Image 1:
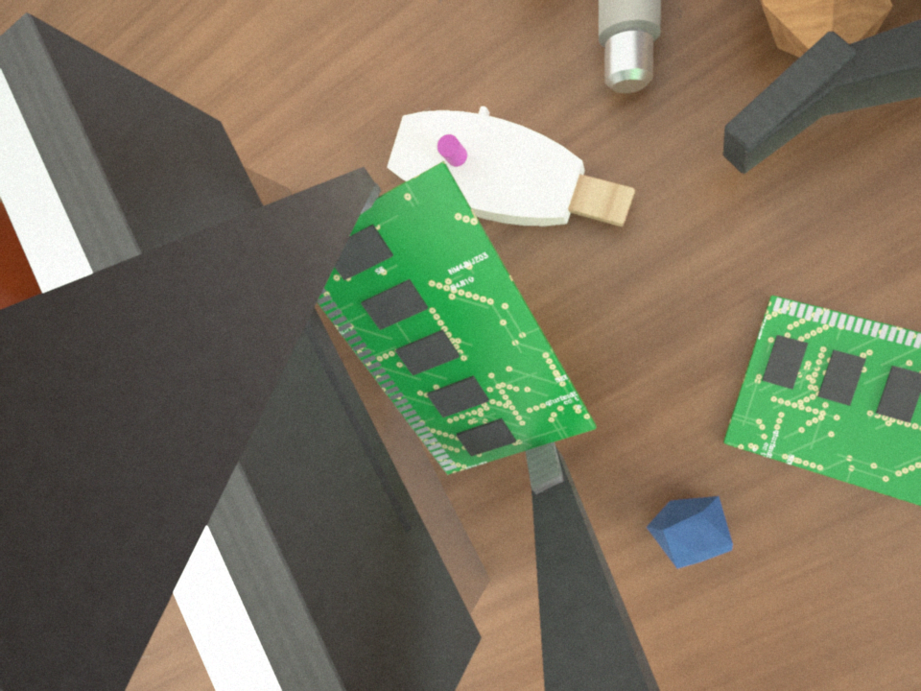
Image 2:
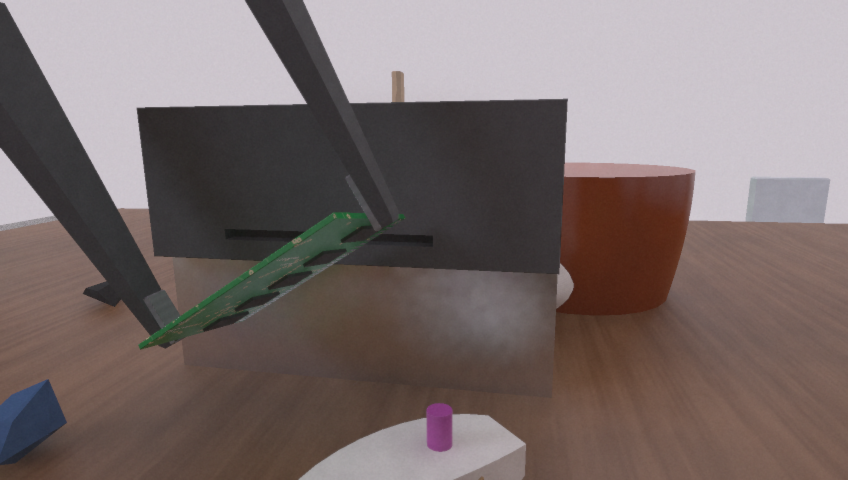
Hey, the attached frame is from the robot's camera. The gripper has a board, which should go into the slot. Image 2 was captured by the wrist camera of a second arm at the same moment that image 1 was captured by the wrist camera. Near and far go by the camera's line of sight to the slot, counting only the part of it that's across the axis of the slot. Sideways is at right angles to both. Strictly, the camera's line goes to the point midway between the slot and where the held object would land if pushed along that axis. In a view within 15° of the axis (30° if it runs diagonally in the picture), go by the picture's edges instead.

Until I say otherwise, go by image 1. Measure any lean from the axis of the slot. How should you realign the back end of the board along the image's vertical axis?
Tilt it up

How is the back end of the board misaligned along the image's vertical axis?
Tilted down

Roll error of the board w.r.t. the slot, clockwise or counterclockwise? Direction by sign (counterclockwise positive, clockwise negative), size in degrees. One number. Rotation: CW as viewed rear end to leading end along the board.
32

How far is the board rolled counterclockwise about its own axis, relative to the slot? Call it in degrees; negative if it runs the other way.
32

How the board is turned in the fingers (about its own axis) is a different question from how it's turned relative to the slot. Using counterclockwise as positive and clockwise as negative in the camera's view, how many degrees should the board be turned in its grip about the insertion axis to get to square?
-3°

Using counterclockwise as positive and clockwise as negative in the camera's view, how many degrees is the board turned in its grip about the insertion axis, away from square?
+3°

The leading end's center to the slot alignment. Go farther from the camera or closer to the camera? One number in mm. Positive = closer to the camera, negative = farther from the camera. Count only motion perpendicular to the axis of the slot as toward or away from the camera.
10.0

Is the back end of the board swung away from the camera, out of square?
No

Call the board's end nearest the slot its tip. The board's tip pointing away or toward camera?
away
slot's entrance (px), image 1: [334, 382]
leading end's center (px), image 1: [372, 373]
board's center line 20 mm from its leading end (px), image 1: [441, 345]
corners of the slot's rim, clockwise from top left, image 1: [261, 243], [270, 246], [412, 528], [405, 533]
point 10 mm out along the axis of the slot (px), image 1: [370, 361]
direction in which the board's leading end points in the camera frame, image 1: [-0.85, 0.34, 0.39]
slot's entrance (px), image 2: [324, 237]
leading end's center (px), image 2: [318, 271]
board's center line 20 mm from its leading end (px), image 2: [281, 277]
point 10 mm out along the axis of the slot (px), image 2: [312, 243]
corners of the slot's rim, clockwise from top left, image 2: [224, 228], [433, 235], [433, 247], [225, 239]
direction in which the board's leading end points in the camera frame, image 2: [0.34, -0.04, 0.94]
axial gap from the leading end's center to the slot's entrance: 5.0 mm
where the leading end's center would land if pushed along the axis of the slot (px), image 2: [323, 267]
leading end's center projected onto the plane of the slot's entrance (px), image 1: [355, 383]

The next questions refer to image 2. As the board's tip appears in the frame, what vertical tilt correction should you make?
Tip tilted up

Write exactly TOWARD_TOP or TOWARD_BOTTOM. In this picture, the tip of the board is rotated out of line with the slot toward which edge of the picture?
TOWARD_BOTTOM
